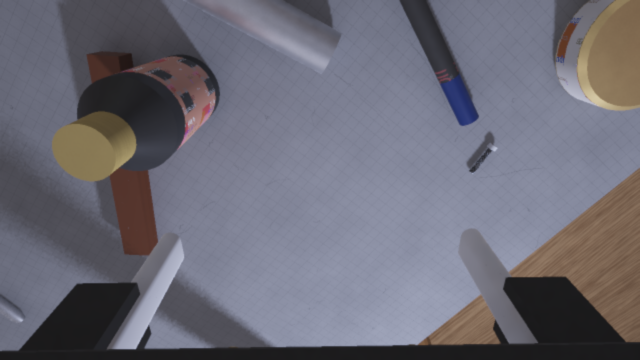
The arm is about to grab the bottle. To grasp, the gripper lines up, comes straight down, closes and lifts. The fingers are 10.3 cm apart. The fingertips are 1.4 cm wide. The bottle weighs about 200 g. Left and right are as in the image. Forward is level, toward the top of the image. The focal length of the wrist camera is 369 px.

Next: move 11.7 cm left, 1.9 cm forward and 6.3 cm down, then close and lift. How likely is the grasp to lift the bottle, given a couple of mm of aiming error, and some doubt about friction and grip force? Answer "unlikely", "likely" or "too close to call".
likely

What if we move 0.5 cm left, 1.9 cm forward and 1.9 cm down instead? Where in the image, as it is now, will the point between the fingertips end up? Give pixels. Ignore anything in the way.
(309, 177)

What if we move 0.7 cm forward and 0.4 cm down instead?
(320, 221)

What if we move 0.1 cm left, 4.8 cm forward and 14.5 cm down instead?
(318, 59)

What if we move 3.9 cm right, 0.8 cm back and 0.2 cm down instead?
(419, 256)

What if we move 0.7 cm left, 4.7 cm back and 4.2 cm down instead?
(307, 271)

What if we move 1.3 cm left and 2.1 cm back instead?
(289, 287)

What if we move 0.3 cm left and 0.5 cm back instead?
(312, 254)

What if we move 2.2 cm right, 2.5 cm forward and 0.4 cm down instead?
(381, 177)
